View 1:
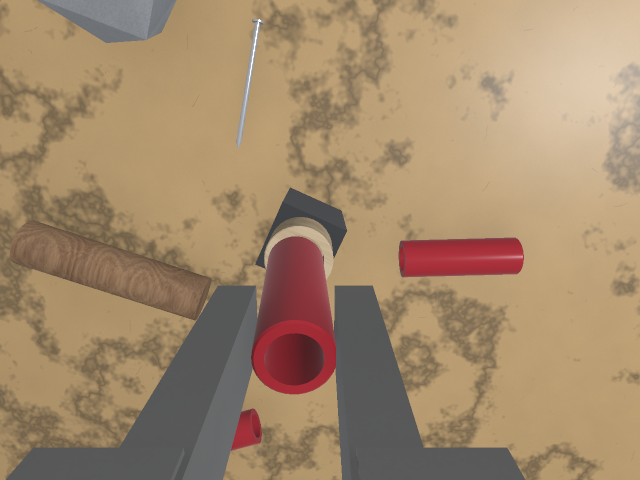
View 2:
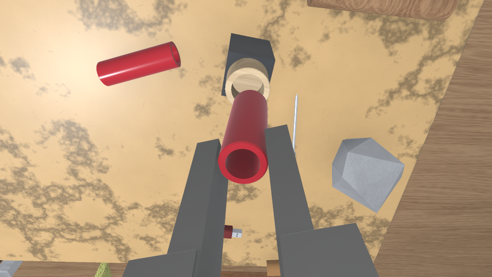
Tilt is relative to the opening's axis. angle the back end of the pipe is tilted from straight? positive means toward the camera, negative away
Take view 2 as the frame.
+4°
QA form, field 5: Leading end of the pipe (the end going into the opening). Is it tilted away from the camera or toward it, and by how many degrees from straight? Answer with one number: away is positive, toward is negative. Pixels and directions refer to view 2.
4°
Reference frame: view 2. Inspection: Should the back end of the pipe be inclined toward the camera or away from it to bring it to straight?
The back end should be inclined 4° away from the camera.
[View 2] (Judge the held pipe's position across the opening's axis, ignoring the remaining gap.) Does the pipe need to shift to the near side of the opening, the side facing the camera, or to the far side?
near
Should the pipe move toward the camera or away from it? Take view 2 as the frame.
toward
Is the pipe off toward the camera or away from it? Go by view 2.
away
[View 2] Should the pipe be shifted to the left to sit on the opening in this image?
Yes
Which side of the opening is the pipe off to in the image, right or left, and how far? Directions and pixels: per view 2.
Right, 1 mm
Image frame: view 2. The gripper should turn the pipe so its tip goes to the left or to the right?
So the tip goes to the left.
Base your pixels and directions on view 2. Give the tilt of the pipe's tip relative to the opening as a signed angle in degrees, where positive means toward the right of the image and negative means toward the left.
+4°
